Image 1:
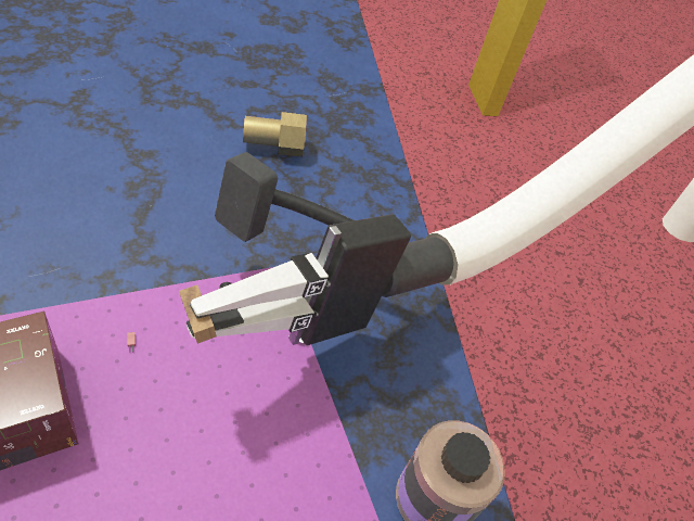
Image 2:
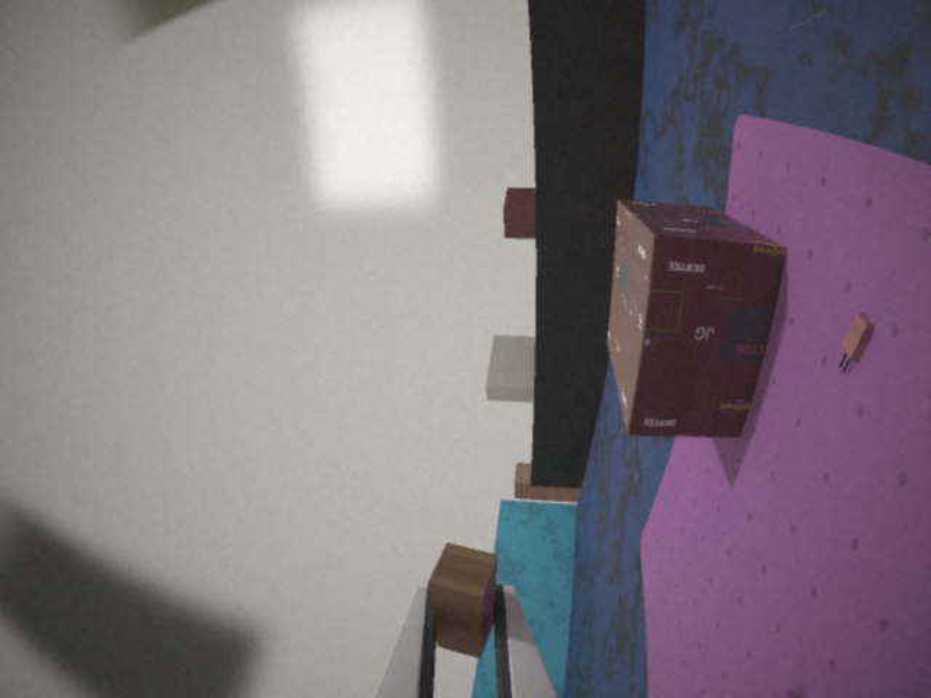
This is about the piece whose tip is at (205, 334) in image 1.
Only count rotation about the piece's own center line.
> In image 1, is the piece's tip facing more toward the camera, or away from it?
toward
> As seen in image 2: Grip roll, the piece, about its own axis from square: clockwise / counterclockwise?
clockwise
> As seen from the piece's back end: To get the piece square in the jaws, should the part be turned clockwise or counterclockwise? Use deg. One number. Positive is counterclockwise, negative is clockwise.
+18.5
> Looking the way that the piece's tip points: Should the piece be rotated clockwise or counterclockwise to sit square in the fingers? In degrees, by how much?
counterclockwise, 18.5 degrees
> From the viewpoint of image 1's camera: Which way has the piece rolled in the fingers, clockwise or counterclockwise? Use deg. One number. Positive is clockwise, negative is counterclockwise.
-18.5
